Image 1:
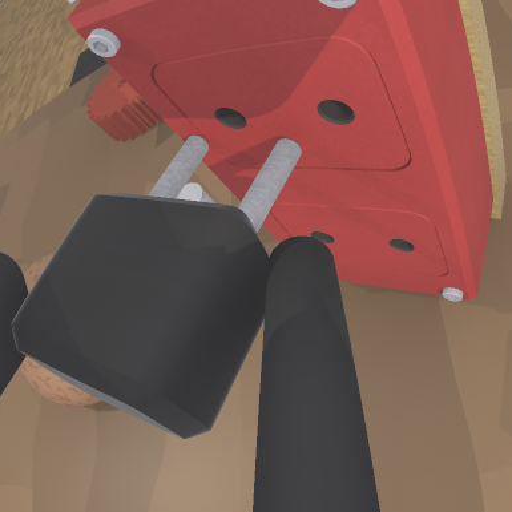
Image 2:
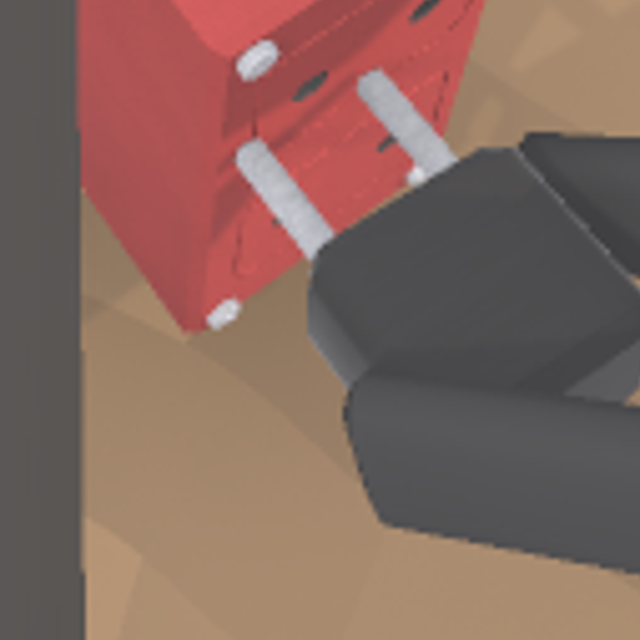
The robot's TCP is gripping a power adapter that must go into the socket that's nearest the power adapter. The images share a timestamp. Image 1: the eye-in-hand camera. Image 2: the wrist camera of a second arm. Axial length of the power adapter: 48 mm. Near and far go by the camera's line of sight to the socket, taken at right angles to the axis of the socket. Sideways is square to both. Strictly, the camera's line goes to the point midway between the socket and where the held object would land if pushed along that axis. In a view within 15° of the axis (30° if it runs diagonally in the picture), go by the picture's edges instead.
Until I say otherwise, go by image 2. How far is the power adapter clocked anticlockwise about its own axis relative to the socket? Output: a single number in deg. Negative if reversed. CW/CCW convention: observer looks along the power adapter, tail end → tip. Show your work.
Across its tip, its midline runs from [233, 157] to [380, 71]
Matched to the socket, that would run from [233, 161] to [380, 68]
So it's rolled about 4° clockwise
Final answer: -4
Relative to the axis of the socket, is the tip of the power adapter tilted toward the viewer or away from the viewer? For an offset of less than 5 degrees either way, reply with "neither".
away
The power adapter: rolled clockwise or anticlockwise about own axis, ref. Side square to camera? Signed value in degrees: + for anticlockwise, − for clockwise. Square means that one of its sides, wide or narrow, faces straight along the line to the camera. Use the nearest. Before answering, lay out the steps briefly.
Across its tip, its midline runs from [233, 157] to [380, 71]
Square to the camera, that would run from [239, 173] to [376, 54]
So it's rolled about 22° clockwise
Final answer: -22
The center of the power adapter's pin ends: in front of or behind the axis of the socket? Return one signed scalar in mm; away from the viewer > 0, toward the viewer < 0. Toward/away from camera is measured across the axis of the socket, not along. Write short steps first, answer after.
Image 2: tip at [308, 114], socket at [369, 47]
Image 1: tip at [242, 143], socket at [280, 115]
Let g be the gap along the axis, d the offset away from image 2's camera, and s the offset to the right in image 2
s ≈ -11.5 mm
In image 2 it looks 1.4 mm out along the axis: 0.96 g + 0.28 d + 0.01 s = 1.4
In image 1 it looks -4.2 mm across the axis (right is positive): 0.85 d + 0.52 s = -4.2
Solving: g = 1.0 mm, d = 2.1 mm
Final answer: 2.1
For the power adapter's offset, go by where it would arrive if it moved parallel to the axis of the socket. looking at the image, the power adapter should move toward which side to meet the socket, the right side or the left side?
the right side
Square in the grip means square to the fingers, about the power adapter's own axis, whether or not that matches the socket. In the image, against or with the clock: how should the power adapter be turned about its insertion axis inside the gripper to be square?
with the clock
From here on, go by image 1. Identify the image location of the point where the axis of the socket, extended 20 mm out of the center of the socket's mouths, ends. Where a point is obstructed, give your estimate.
[236, 225]
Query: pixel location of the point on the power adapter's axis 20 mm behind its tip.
[185, 232]
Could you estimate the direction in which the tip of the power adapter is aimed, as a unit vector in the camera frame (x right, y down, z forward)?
[0.40, -0.85, 0.35]
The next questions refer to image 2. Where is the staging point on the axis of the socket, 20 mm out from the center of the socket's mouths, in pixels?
[472, 172]
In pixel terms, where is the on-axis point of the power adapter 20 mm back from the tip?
[405, 233]
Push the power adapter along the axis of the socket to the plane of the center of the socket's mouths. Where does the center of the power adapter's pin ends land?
[303, 108]
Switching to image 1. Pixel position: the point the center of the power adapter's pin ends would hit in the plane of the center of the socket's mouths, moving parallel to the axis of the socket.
[244, 139]
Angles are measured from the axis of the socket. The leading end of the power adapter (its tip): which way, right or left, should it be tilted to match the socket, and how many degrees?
Left, 8°
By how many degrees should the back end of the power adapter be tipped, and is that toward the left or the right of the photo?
8°, toward the right.
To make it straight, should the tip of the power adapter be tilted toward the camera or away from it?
The tip should be tilted 6° toward the camera.
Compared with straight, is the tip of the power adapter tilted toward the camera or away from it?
The tip is tilted 6° away from the camera.
